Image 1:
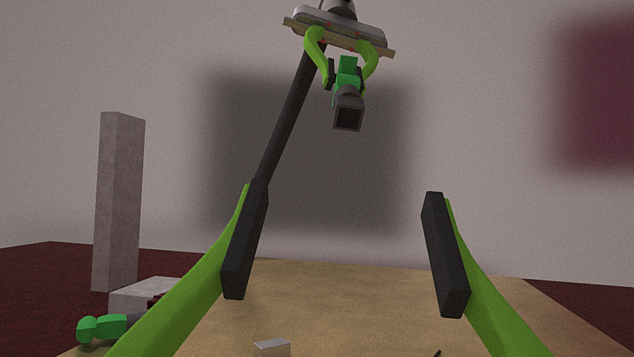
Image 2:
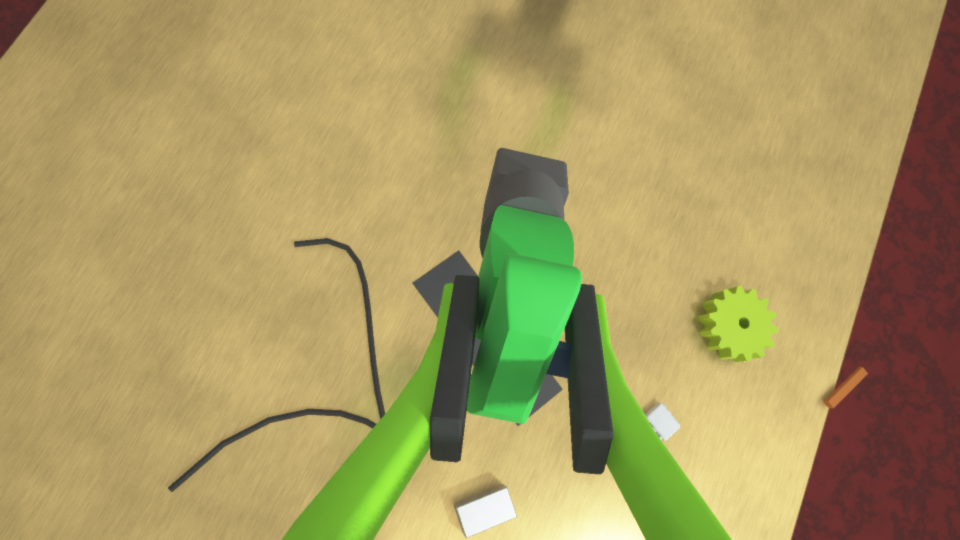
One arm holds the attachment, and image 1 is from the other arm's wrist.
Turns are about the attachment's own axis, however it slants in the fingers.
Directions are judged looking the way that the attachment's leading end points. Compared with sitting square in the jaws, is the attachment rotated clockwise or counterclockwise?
Clockwise

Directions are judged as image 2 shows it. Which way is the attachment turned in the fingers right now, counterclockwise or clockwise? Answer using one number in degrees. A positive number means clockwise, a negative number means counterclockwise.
10
